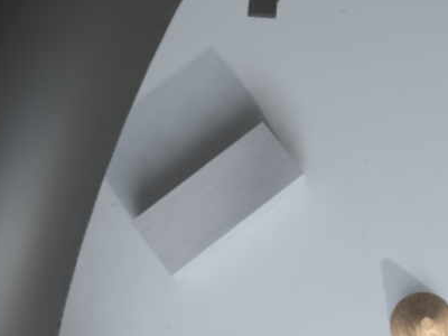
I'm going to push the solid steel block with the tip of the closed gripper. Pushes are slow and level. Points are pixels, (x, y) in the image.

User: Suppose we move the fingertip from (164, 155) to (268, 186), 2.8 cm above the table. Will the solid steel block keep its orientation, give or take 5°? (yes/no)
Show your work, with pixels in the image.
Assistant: In the image, it goes mostly right.
The center of mass is at (220, 201).
The push's line passes above the center of mass.
Pushing right, above the center of mass, turns it clockwise.
Answer: no
